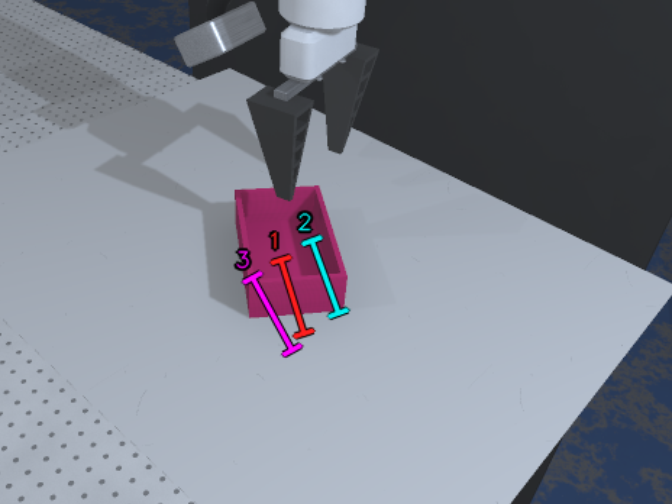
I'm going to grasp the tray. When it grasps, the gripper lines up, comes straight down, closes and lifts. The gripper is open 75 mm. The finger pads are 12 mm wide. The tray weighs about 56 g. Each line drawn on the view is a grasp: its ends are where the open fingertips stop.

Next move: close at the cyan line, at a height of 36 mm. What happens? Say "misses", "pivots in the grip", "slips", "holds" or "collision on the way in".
misses
